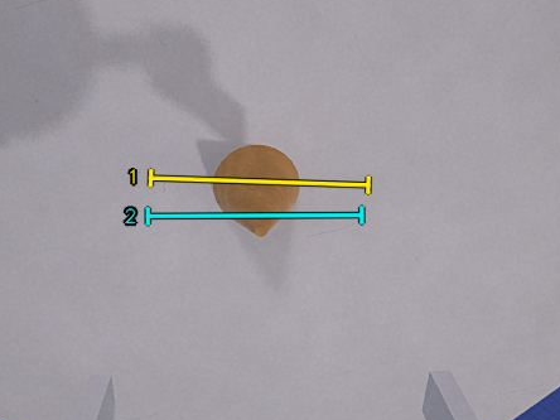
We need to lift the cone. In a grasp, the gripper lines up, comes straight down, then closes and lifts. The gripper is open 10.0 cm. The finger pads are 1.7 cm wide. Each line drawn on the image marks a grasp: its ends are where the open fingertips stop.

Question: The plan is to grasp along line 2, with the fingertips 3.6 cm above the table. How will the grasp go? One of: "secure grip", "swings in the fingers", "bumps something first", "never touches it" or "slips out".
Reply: secure grip
